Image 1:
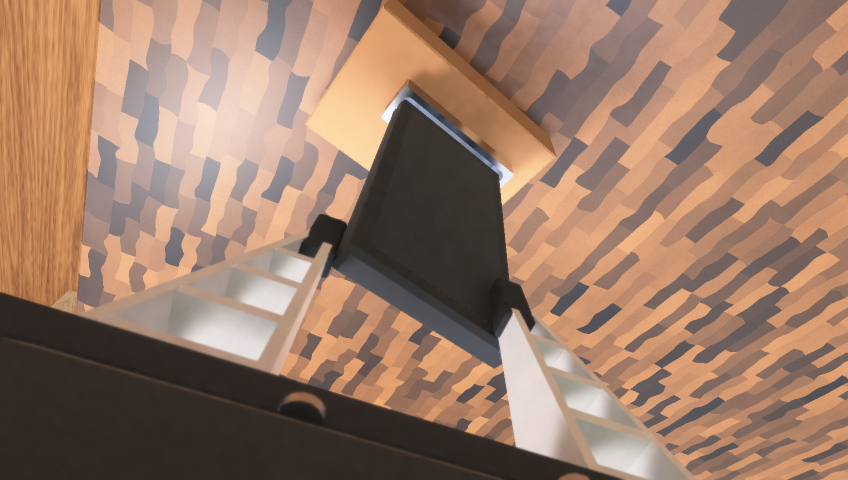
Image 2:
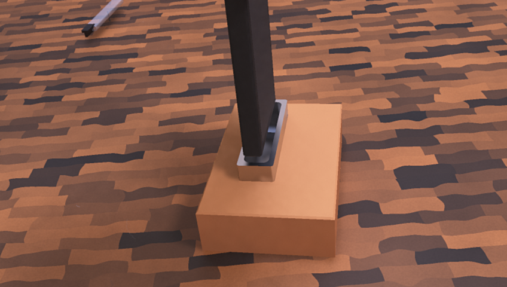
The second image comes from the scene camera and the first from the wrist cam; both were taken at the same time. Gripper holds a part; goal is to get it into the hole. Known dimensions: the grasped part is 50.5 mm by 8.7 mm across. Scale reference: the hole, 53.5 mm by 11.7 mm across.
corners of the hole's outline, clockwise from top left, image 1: (406, 94), (505, 175), (486, 193), (389, 116)
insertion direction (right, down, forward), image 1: [0.09, -0.59, 0.81]

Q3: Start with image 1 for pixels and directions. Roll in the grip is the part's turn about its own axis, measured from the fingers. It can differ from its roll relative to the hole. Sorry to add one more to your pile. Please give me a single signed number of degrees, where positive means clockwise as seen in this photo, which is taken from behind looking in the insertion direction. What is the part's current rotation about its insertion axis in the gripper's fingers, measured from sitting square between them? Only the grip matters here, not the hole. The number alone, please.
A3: 17.5

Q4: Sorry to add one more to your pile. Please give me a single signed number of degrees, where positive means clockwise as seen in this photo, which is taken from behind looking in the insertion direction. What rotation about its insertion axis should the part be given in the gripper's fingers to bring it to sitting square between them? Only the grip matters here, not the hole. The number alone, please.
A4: -17.5
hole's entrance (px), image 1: (449, 146)

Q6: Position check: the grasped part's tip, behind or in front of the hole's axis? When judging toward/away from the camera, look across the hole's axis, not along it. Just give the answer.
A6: in front

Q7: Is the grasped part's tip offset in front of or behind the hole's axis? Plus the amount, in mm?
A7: in front, 2 mm
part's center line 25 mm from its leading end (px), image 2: (256, 83)

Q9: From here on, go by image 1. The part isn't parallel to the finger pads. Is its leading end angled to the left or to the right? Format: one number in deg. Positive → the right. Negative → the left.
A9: 0.2
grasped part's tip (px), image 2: (260, 127)
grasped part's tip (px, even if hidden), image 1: (447, 144)
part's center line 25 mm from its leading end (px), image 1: (444, 173)
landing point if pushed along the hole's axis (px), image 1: (447, 142)
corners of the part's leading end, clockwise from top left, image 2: (261, 102), (273, 102), (259, 157), (246, 156)
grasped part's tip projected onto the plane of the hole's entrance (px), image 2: (261, 131)
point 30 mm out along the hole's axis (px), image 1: (445, 181)

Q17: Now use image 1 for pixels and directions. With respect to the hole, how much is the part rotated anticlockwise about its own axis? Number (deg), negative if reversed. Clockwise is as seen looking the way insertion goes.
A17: 0.0
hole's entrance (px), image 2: (263, 129)

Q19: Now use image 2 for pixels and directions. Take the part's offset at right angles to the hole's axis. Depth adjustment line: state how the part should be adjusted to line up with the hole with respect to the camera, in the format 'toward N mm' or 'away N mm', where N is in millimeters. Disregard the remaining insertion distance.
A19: away 1 mm

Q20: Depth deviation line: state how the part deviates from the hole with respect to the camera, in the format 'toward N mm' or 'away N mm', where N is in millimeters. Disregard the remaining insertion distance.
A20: toward 1 mm
